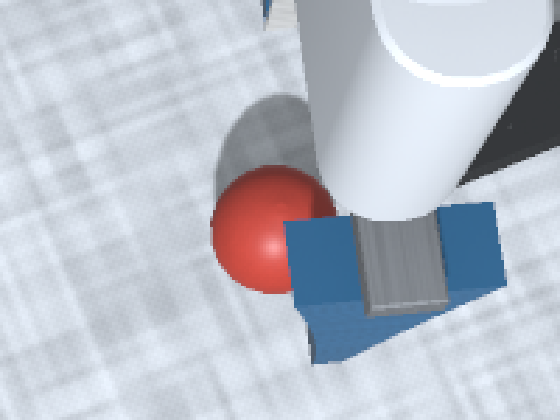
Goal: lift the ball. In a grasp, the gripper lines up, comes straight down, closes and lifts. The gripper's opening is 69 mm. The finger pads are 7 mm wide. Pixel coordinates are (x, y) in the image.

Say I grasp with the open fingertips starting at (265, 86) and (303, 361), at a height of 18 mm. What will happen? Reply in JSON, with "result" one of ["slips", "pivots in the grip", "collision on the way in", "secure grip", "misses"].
{"result": "secure grip"}
